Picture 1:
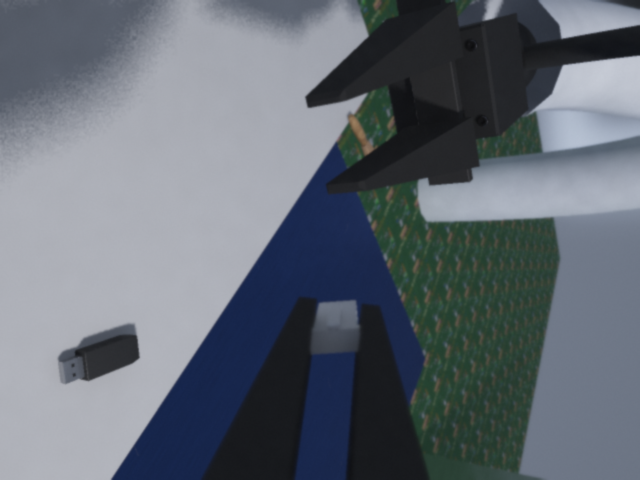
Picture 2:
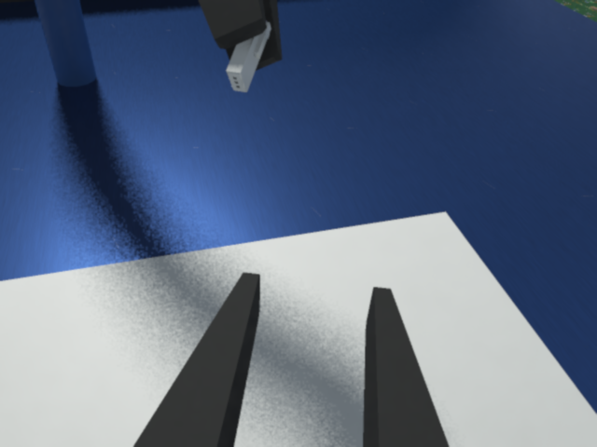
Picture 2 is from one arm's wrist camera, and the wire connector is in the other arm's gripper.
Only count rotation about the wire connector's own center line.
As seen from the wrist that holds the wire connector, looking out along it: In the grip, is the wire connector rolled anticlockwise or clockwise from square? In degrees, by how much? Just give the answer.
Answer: anticlockwise, 11°
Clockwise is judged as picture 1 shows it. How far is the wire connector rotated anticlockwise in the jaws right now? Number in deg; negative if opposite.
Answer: +11
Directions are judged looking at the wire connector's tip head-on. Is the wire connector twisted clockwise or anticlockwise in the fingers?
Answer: clockwise
